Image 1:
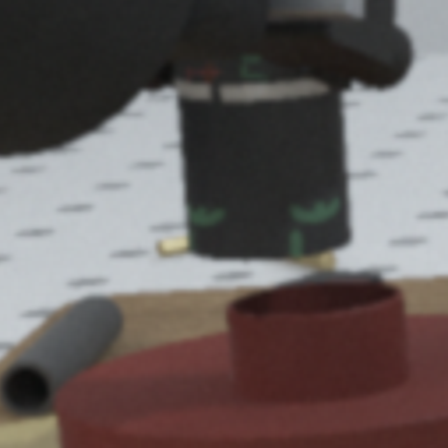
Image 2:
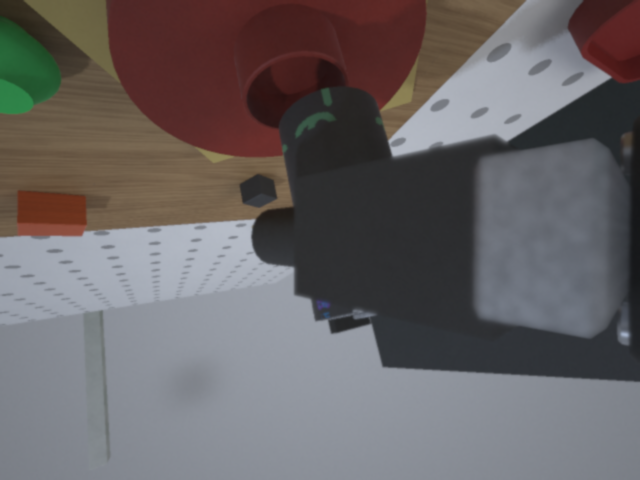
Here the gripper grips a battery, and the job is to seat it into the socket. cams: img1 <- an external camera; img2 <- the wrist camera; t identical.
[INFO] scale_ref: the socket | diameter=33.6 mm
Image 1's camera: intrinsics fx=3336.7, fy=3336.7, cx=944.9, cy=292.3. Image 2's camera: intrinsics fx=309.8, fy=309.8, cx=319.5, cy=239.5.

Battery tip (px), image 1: (270, 246)
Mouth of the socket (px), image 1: (315, 298)
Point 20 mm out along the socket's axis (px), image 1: (306, 202)
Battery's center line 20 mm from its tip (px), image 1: (264, 149)
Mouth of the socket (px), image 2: (297, 98)
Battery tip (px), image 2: (328, 123)
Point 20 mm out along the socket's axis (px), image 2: (309, 150)
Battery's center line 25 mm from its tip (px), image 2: (345, 192)
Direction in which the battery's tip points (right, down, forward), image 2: [-0.20, -0.95, 0.25]
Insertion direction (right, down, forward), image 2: [-0.22, -0.95, 0.24]
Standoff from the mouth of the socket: 12 mm
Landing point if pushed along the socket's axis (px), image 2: (320, 93)
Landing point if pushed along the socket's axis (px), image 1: (276, 303)
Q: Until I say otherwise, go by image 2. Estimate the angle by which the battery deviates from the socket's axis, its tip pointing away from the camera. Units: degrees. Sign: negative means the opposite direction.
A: 1.1
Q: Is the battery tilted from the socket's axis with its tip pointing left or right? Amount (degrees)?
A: 1.2° right
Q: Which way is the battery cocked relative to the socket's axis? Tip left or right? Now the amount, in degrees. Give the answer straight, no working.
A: 1.2° right
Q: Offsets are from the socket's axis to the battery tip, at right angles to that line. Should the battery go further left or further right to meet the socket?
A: left
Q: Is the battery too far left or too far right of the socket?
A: right
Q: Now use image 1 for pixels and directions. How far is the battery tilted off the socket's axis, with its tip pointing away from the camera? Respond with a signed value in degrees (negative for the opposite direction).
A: 0.6
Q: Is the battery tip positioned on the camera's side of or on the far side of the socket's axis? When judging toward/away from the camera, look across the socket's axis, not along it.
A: Camera's side
